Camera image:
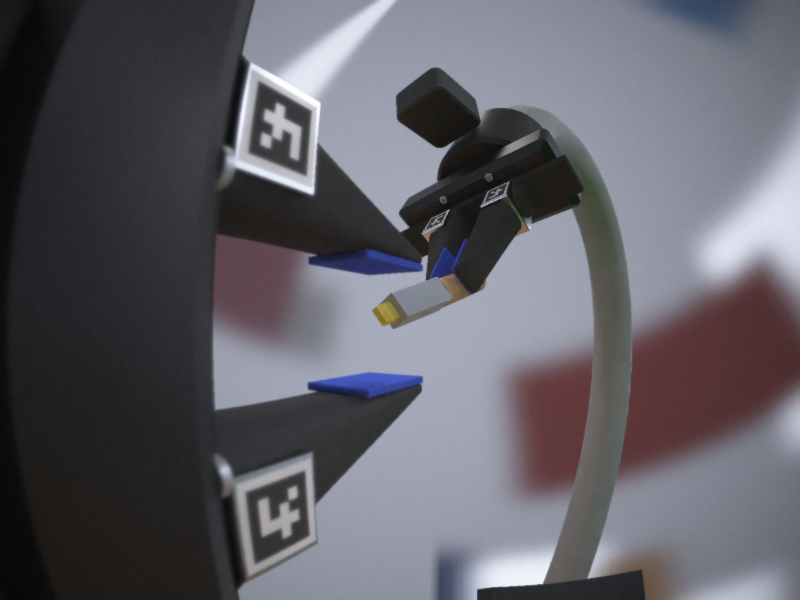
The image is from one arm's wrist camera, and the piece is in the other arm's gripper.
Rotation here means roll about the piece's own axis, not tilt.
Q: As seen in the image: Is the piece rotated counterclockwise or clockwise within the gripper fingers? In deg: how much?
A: Counterclockwise, 19°
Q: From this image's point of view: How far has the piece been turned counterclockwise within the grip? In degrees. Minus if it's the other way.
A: +19
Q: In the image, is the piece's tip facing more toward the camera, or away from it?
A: Toward
